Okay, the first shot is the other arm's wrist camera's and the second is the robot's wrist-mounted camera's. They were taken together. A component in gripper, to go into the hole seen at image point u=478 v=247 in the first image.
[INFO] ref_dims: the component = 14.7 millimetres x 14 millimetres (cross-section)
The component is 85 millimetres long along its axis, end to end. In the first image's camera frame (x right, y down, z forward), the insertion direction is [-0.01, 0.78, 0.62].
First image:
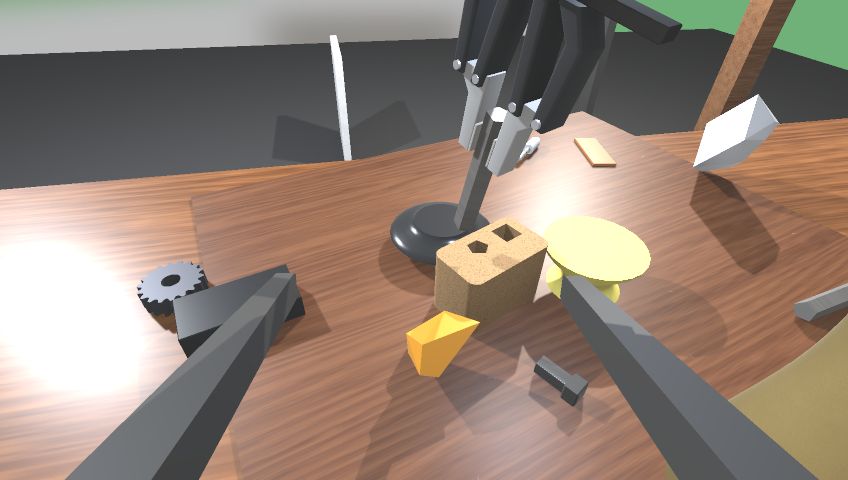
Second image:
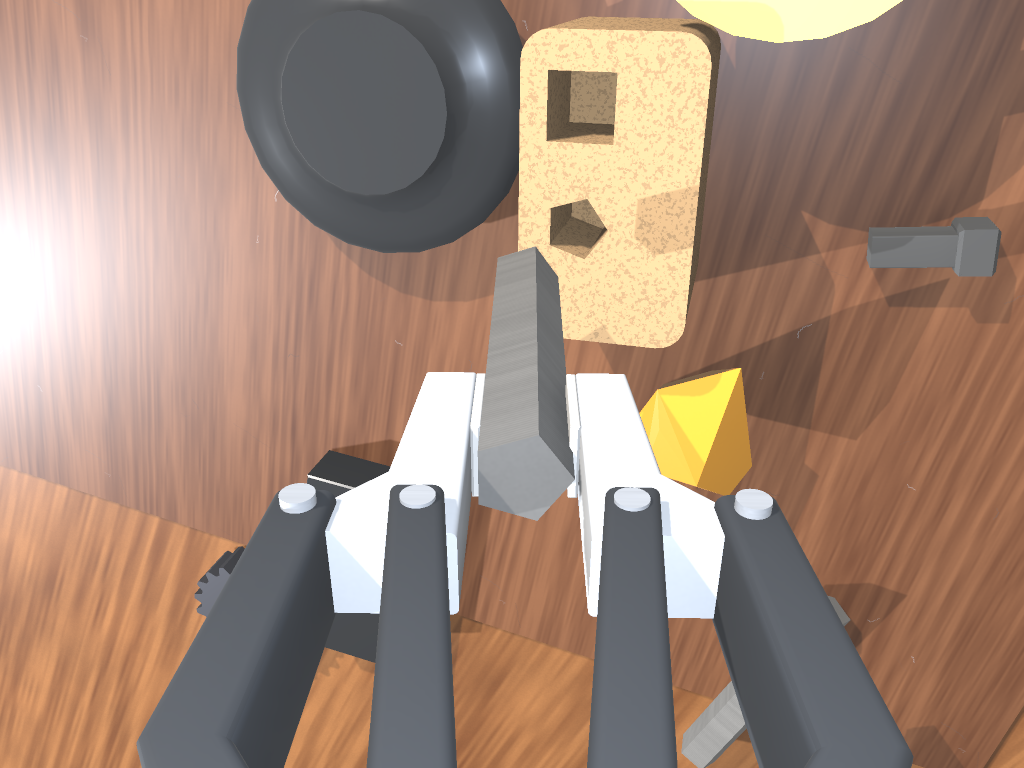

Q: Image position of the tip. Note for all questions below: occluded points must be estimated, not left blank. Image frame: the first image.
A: [464, 224]
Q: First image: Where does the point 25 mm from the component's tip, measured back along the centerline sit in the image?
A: [473, 197]
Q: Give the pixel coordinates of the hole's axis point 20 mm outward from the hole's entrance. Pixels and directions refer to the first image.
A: [481, 223]
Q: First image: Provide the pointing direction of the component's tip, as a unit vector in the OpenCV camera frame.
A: [-0.14, 0.64, 0.76]
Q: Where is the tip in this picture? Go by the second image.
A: [524, 276]
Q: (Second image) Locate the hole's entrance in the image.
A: [575, 228]
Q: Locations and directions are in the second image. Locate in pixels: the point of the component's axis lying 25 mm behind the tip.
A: [524, 318]
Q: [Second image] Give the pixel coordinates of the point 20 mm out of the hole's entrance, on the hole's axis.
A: [559, 252]
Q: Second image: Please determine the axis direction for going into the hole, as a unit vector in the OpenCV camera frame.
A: [0.25, -0.42, 0.87]
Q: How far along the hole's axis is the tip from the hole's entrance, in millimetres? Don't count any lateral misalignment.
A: 18 mm
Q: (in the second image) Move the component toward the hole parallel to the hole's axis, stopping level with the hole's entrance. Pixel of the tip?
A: [542, 253]
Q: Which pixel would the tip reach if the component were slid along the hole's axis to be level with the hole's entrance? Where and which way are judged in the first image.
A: [462, 244]
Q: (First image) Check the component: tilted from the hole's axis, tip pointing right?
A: no
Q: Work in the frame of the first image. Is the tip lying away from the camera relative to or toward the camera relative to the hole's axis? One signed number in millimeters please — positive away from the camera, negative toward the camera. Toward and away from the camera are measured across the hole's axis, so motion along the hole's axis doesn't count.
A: +1
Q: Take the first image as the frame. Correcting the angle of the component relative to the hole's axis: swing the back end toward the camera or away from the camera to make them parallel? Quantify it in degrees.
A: 10 deg away
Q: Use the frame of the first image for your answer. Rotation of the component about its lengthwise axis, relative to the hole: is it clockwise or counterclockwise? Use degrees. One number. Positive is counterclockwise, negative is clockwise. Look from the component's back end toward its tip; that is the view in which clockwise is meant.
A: 0
